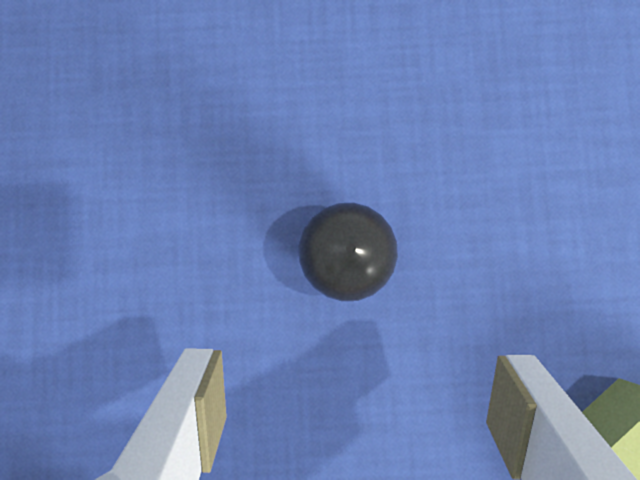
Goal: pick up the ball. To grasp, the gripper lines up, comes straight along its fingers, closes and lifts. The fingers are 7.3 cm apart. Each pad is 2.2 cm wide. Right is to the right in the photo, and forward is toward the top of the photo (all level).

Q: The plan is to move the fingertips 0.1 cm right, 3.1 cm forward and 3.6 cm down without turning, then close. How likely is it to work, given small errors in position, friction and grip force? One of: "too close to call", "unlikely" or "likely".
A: likely

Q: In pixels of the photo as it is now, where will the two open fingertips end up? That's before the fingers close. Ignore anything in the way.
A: [251, 272] and [454, 276]
